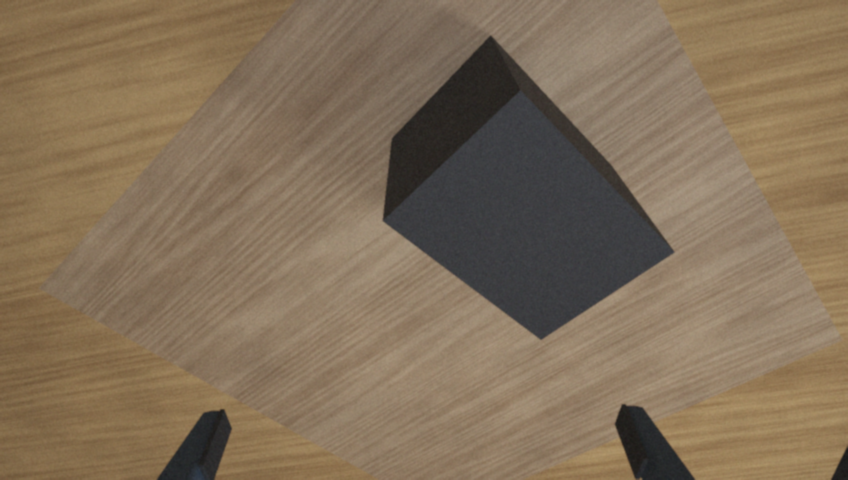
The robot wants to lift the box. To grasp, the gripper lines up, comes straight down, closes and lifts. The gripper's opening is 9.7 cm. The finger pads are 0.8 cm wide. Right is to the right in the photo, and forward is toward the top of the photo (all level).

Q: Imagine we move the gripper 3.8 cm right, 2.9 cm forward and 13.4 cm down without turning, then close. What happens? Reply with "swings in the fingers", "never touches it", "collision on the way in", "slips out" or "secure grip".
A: slips out
